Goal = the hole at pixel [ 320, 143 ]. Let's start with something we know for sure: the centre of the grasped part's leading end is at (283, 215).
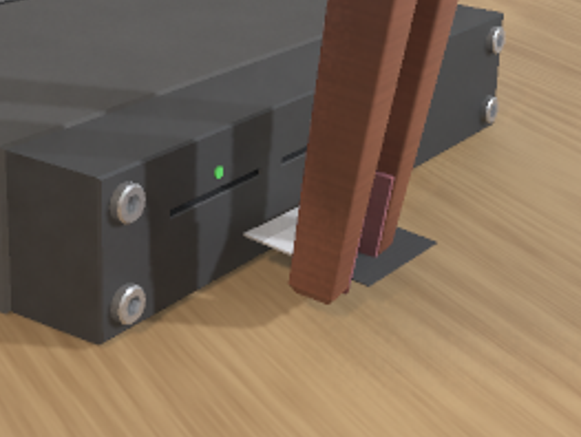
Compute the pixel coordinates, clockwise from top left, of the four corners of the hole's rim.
(283, 158), (354, 124), (354, 130), (282, 164)

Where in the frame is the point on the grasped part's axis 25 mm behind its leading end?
(401, 262)

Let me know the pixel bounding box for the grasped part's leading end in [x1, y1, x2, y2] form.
[245, 196, 318, 234]

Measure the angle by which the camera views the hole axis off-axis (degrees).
60.1°

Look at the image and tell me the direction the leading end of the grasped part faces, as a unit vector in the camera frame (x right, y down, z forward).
[-0.84, -0.31, 0.45]

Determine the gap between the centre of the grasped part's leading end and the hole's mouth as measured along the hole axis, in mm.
3 mm

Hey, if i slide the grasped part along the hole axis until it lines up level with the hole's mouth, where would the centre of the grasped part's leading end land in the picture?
(271, 211)

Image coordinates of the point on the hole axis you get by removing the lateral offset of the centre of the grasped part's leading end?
(332, 147)

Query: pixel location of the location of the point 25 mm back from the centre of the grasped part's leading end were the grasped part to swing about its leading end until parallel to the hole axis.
(402, 250)

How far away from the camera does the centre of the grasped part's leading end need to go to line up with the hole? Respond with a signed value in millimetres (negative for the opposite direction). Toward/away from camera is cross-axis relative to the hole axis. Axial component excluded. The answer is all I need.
11

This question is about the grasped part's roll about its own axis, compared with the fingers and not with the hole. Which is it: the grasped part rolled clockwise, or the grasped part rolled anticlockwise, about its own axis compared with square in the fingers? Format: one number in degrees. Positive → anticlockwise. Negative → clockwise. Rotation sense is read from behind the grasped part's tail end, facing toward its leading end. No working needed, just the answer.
1.4

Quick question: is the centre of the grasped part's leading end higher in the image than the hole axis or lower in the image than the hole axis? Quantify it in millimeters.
lower, 15 mm

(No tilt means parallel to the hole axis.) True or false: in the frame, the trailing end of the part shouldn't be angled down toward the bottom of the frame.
True

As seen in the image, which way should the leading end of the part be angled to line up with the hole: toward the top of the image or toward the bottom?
bottom

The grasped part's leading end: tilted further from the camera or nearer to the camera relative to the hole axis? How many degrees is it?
nearer, 2.3°

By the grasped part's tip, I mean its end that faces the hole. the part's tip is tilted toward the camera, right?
yes
